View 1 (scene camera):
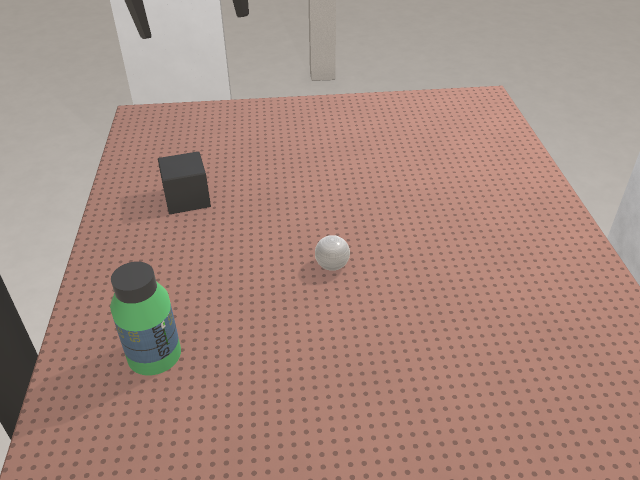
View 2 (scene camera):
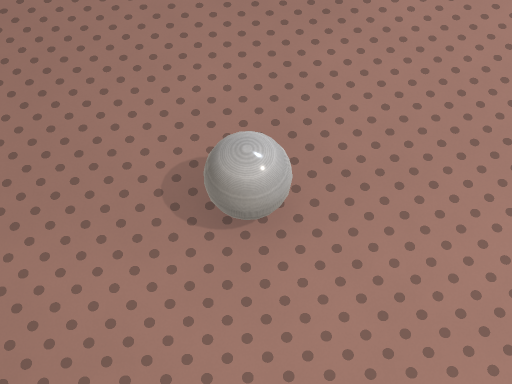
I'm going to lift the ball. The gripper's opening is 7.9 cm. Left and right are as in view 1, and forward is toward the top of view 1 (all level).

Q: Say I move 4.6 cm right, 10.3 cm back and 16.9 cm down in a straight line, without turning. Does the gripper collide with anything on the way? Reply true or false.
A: false
